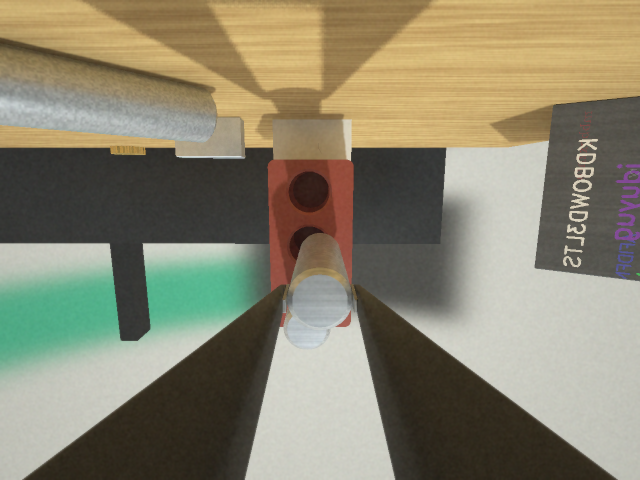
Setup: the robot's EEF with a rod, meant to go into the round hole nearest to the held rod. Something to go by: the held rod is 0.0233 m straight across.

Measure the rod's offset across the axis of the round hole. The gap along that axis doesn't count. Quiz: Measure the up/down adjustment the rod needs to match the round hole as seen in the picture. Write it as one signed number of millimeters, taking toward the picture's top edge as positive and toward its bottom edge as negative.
+2 mm

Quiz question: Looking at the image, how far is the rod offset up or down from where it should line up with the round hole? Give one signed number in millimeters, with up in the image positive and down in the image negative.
-2 mm

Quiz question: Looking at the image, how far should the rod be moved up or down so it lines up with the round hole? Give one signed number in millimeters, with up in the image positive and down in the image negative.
+2 mm

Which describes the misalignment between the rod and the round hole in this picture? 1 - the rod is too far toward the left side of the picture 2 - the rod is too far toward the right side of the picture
2
